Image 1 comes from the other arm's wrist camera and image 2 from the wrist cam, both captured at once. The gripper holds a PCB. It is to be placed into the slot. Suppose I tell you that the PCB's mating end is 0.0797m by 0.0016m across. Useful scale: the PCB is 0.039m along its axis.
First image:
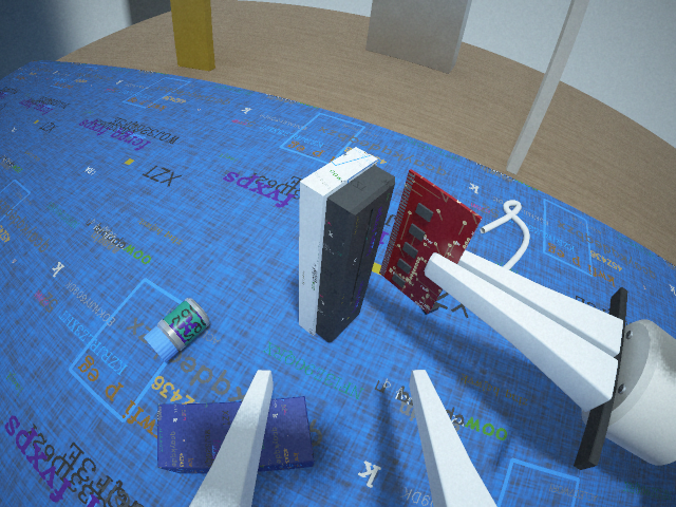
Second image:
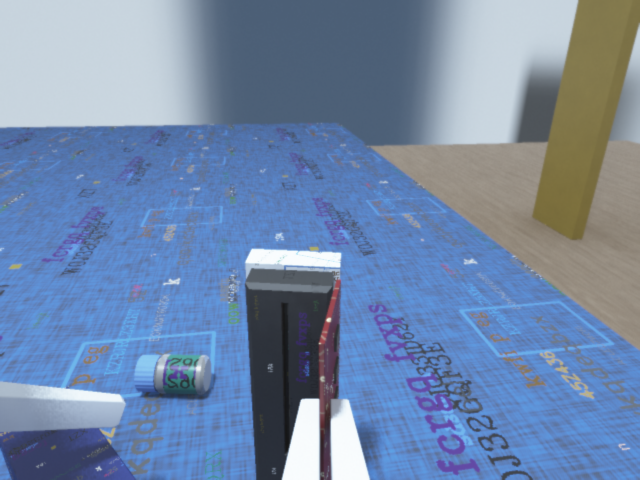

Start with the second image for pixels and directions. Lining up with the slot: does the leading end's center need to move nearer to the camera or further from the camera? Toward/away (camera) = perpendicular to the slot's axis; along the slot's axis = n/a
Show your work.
The second image: leading end at (337, 366), slot at (286, 385)
The first image: leading end at (392, 228), slot at (360, 264)
Let g be the gap along the axis, d the offset away from the second image's camera, and s the offset to the right in the second image
s ≈ 19.9 mm
In the second image it looks -10.8 mm out along the axis: 0.67 g + 0.74 d - 0.06 s = -10.8
In the first image it looks 3.3 mm out along the axis: 0.96 g + 0.22 d + 0.19 s = 3.3
Solving: g = 3.1 mm, d = -15.8 mm
So: further
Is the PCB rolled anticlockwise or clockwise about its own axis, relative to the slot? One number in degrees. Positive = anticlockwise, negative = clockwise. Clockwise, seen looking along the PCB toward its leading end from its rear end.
1
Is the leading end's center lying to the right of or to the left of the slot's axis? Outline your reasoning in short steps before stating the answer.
Leading end at (337, 366), slot at (286, 385)
Gap along the axis ≈ 3.1 mm
Pushed straight in, it lands at (337, 361)
Its miss has a component of 47.9 px to the right
Scale that way ≈ 2.41 px/mm
Offset = 47.9 / 2.41 = 19.9 mm
So: right
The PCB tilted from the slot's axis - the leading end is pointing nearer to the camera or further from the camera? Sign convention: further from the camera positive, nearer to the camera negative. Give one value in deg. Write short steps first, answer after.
Leading end at (337, 366)
30 mm back along its center line: (326, 423)
If it were straight, that would be at (334, 423)
The difference has a component of 0.9 px further from the camera
At about 2.22 px/mm, that's 0.9 / 2.22 = 0.4 mm
Its rear end leans asin(0.4 / 30) = 1° that way, so its leading end points nearer to the camera
So: -1
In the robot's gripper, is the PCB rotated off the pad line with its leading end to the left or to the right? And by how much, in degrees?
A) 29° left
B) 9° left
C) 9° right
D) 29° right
C
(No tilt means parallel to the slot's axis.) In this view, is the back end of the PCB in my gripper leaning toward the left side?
Yes
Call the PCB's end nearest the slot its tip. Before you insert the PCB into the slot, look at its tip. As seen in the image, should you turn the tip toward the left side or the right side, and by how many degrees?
The left side, 5 degrees
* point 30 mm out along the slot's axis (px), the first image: (406, 297)
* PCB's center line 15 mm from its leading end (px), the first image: (414, 245)
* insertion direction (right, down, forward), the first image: [-0.76, -0.54, 0.35]
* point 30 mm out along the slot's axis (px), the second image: (274, 442)
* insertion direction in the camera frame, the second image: [0.07, -0.39, 0.92]
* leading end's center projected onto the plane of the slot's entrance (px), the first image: (388, 225)
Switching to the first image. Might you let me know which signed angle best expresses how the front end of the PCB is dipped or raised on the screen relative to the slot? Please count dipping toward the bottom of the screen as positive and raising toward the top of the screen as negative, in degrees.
-4°
